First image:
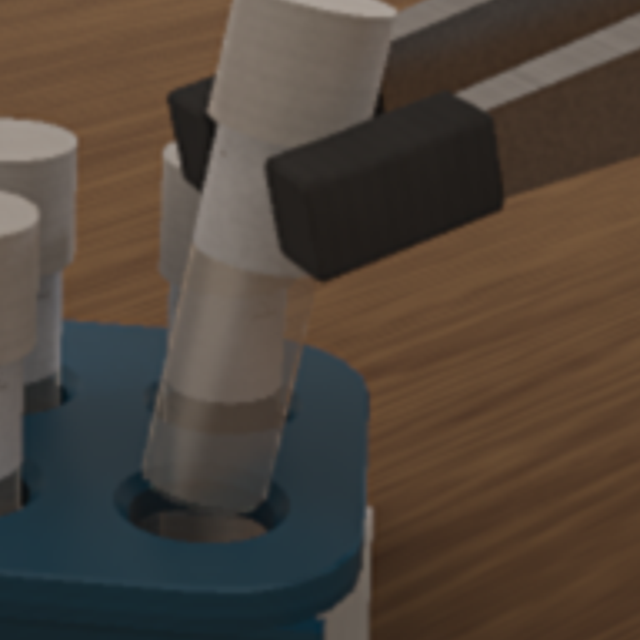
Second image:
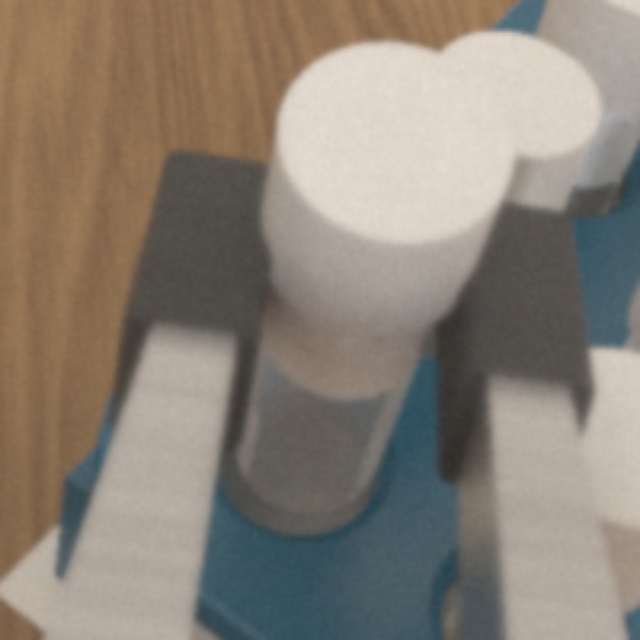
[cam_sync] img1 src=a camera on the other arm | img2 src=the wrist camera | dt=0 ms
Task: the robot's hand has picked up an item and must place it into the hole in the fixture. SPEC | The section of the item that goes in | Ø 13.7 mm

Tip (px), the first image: (202, 488)
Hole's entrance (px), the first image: (202, 500)
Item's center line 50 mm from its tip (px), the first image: (308, 36)
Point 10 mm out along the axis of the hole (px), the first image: (206, 414)
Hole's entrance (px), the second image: (299, 452)
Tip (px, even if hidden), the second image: (306, 448)
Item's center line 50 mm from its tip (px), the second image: (387, 172)
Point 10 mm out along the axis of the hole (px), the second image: (316, 392)
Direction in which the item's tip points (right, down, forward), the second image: [-0.17, 0.56, 0.81]
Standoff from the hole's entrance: 1.2 mm
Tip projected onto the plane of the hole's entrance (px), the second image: (304, 455)
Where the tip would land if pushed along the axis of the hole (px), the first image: (202, 498)
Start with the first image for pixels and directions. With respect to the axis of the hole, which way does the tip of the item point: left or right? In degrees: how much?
Left, 10°
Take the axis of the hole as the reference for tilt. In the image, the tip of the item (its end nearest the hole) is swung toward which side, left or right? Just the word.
left
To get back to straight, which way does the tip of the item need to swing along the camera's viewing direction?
Away from the camera
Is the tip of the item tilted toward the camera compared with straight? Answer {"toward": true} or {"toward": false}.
{"toward": true}
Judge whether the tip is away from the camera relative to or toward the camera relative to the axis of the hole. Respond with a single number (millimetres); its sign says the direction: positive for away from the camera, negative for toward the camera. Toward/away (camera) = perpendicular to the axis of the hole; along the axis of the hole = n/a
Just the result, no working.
0.6
